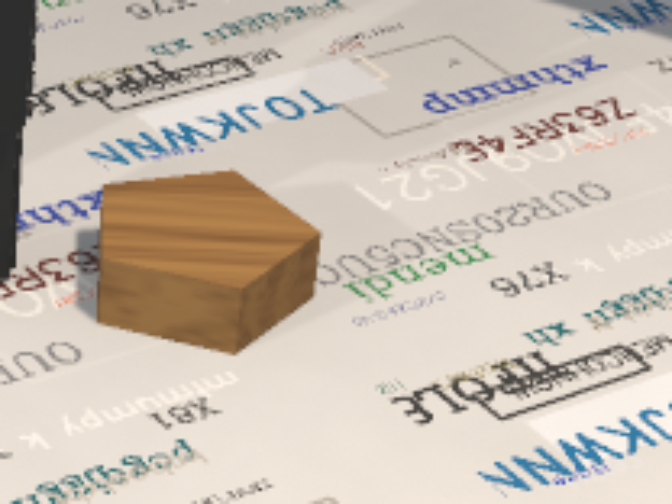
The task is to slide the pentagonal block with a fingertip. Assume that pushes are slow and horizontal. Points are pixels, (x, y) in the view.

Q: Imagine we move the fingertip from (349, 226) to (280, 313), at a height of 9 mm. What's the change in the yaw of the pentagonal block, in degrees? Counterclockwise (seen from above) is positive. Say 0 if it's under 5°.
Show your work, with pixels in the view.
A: In the view, it goes mostly down.
The center of mass is at (197, 258).
The push's line passes right of the center of mass.
Pushing down, right of the center of mass, turns it clockwise.
Answer: -46
